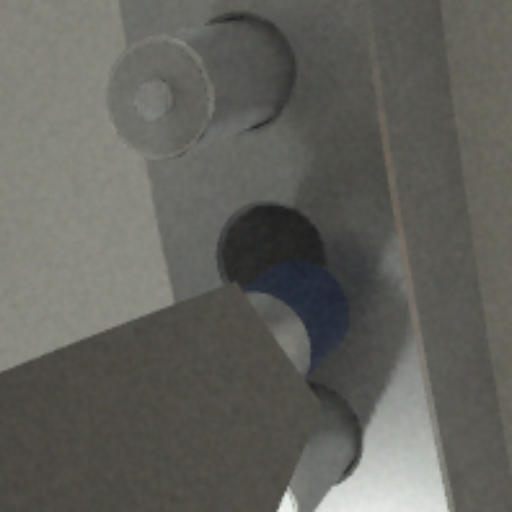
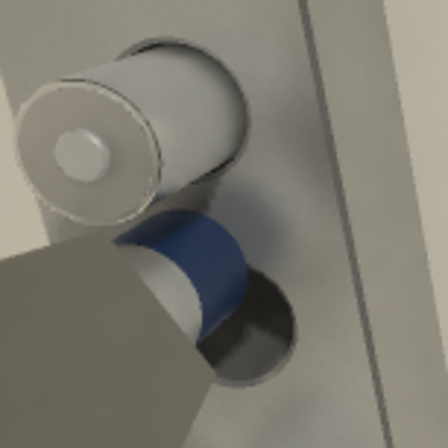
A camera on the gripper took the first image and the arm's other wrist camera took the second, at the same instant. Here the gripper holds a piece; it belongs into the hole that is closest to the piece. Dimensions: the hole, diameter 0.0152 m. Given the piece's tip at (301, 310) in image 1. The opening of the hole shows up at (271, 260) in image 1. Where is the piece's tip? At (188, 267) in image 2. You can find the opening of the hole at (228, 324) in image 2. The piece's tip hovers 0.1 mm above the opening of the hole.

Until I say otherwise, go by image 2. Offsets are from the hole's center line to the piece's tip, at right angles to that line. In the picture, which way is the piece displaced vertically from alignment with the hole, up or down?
Up

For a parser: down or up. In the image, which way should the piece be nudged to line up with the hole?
down

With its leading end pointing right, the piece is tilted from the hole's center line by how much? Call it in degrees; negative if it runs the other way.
0
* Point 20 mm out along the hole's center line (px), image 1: (208, 304)
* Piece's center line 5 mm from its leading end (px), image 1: (287, 322)
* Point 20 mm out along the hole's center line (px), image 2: (162, 385)
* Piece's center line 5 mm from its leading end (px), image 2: (172, 280)
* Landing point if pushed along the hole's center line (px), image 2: (189, 267)
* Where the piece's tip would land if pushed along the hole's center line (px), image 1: (301, 310)
